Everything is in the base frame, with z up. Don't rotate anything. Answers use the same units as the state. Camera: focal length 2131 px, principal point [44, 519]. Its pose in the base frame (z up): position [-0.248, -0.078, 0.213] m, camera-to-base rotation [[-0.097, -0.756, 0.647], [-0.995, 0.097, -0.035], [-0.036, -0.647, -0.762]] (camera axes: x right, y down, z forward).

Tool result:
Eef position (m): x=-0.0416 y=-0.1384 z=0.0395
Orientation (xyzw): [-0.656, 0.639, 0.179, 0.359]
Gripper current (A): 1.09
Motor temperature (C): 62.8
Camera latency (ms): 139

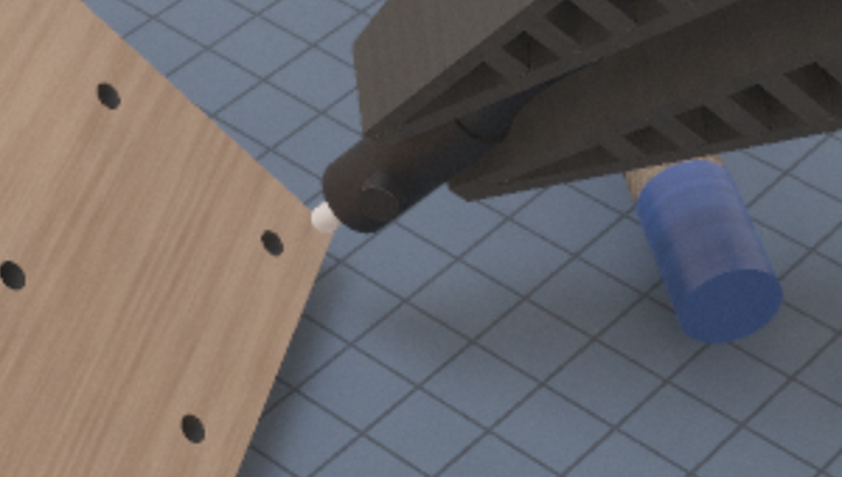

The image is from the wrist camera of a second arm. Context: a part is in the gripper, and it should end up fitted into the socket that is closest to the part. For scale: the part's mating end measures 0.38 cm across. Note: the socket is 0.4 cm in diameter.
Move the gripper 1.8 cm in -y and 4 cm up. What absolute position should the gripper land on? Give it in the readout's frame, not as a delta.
x=-0.0416 y=-0.1564 z=0.0795
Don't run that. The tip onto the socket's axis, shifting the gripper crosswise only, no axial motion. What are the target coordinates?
x=-0.0407 y=-0.1379 z=0.0402
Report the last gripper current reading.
1.09 A
